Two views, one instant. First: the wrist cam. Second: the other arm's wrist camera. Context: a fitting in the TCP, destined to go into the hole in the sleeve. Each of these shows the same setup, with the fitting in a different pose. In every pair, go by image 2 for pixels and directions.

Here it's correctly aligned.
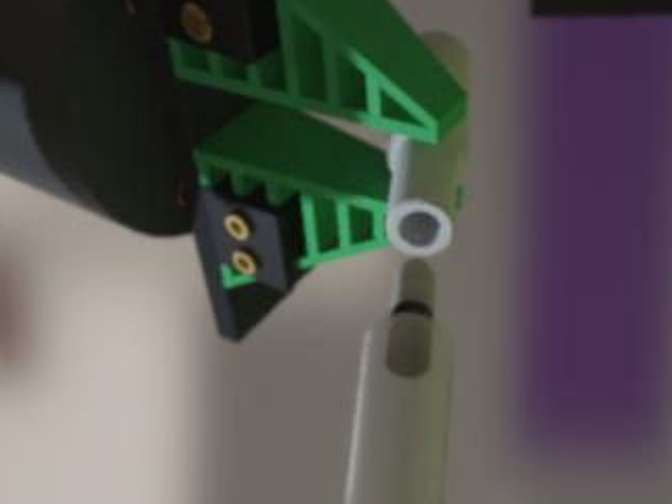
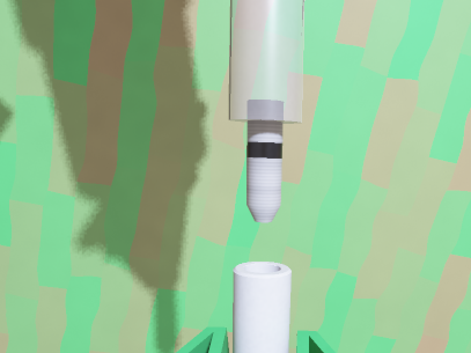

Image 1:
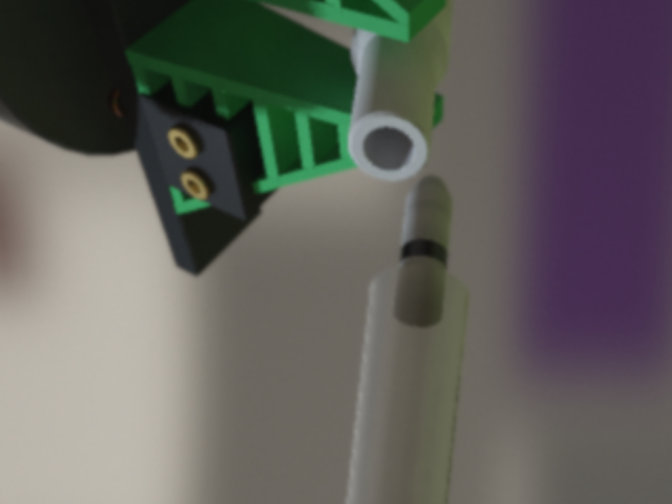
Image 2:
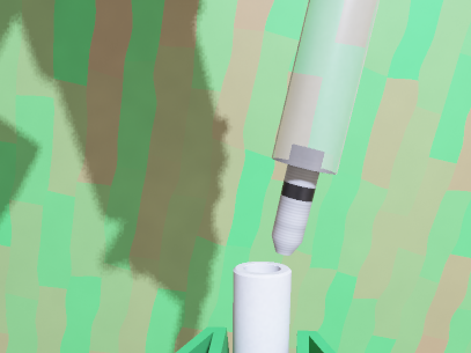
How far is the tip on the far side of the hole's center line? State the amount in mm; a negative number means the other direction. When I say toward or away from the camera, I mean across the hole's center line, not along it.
5.1
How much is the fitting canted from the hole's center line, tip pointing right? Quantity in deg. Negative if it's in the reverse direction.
-11
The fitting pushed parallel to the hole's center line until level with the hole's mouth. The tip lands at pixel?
(283, 261)
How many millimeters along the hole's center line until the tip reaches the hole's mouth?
1.6 mm

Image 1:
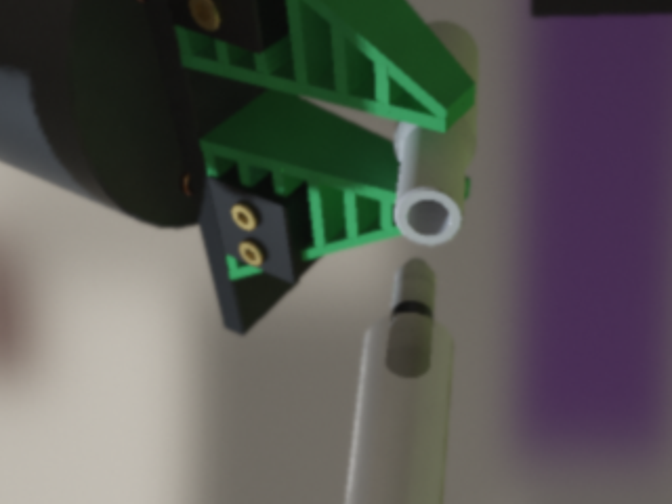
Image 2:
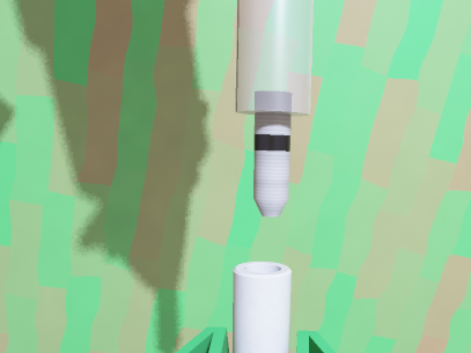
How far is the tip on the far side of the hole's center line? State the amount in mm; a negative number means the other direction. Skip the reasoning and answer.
-1.3
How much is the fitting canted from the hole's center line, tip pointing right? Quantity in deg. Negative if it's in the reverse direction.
0
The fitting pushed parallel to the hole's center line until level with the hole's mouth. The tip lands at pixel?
(269, 269)
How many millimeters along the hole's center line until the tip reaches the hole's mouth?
9.2 mm

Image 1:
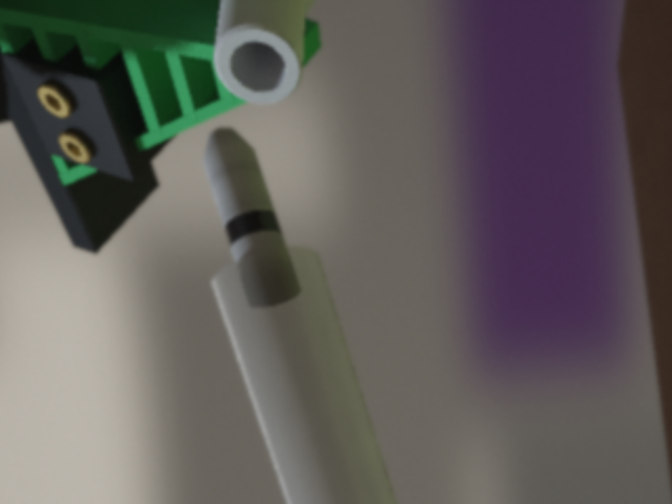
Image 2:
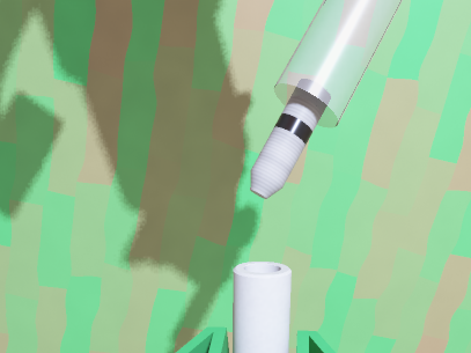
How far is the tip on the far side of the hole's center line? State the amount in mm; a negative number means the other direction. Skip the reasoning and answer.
-3.1
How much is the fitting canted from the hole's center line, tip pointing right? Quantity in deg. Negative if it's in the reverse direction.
-27
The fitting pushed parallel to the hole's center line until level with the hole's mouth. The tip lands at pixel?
(257, 272)
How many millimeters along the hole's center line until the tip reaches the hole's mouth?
12.7 mm
